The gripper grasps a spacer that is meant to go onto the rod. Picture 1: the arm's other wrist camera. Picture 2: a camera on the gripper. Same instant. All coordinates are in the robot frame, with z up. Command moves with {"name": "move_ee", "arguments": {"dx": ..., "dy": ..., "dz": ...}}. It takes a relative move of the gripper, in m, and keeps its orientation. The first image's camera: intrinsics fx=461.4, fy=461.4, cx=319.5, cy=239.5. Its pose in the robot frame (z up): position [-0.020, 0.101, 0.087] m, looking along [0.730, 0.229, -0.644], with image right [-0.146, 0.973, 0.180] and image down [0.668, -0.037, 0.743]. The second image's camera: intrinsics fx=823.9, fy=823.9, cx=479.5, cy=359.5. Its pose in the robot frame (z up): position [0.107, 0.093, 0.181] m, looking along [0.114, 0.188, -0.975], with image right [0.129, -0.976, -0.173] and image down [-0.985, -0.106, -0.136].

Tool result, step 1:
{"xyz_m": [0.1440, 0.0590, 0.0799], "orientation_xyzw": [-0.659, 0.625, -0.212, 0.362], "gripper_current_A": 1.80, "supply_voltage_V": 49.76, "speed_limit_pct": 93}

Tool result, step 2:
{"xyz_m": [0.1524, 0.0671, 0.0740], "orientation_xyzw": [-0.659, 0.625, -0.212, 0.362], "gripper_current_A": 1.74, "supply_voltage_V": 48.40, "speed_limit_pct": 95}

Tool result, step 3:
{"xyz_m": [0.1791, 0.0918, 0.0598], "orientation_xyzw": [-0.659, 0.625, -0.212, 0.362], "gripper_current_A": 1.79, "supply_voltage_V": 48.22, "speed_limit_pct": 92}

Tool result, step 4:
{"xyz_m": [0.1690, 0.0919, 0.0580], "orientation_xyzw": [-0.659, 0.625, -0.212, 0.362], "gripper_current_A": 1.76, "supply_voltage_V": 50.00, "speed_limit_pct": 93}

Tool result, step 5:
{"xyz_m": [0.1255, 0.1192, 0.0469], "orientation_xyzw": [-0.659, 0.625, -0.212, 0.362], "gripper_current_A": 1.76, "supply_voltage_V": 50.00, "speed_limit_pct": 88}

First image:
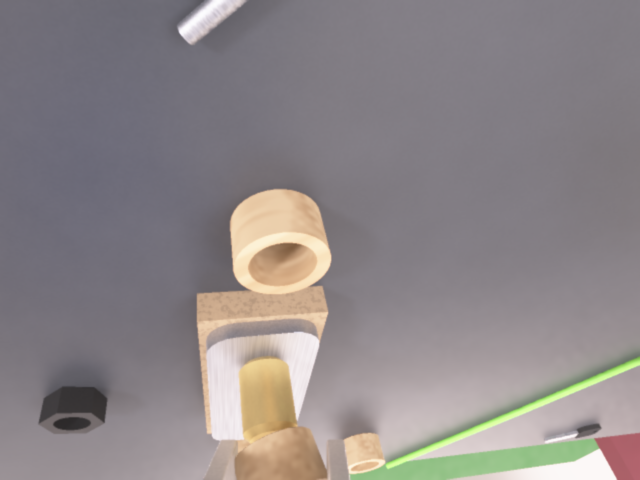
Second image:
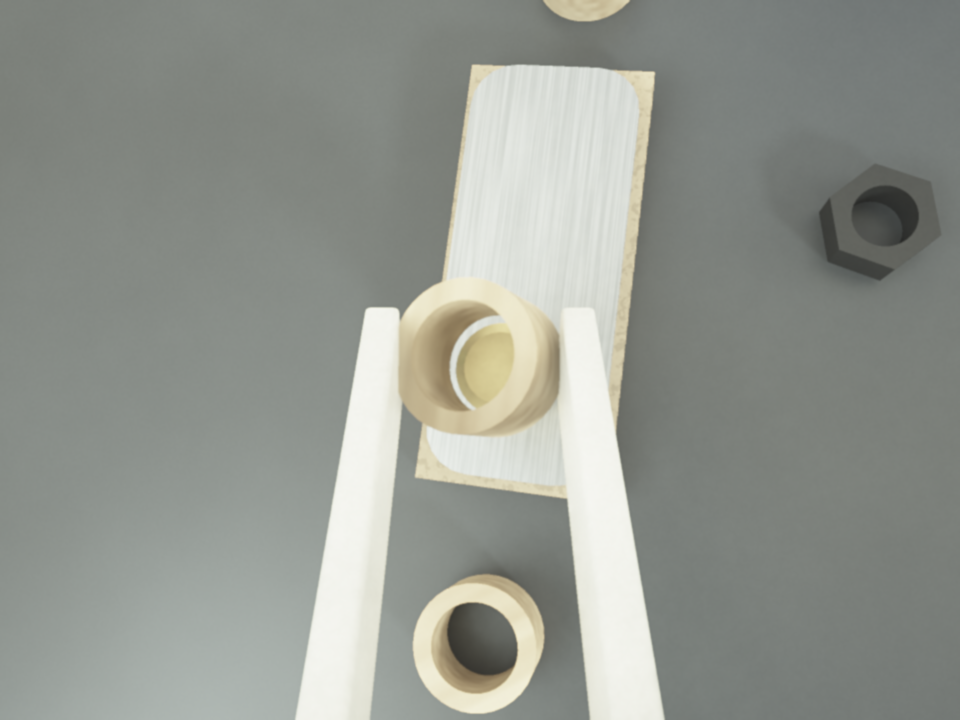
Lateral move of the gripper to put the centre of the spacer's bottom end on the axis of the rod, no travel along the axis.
{"name": "move_ee", "arguments": {"dx": 0.0000, "dy": -0.0002, "dz": 0.0000}}
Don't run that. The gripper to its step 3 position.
{"name": "move_ee", "arguments": {"dx": 0.0536, "dy": -0.0274, "dz": 0.0129}}
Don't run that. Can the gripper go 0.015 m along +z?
{"name": "move_ee", "arguments": {"dx": 0.0000, "dy": 0.0000, "dz": 0.0150}}
